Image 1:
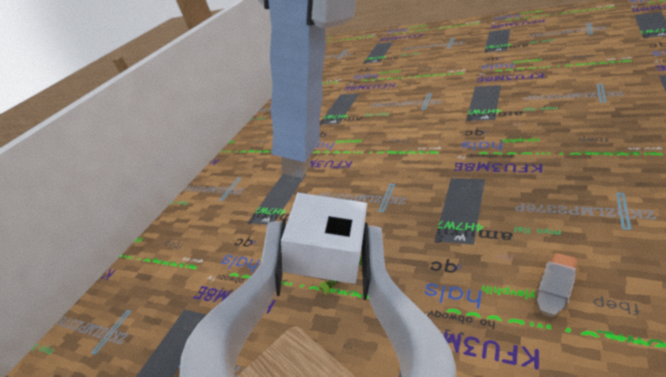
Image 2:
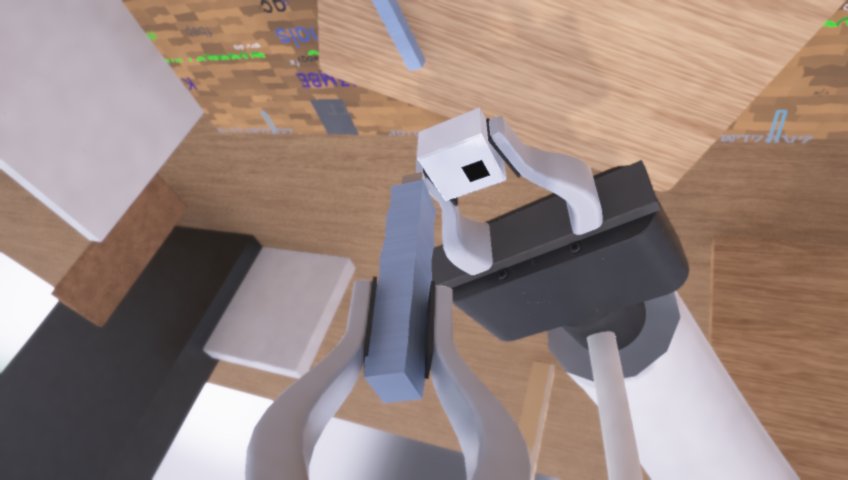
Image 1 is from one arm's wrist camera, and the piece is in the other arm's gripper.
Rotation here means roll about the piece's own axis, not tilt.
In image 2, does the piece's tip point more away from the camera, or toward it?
away

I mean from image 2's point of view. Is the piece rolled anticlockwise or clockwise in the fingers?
anticlockwise
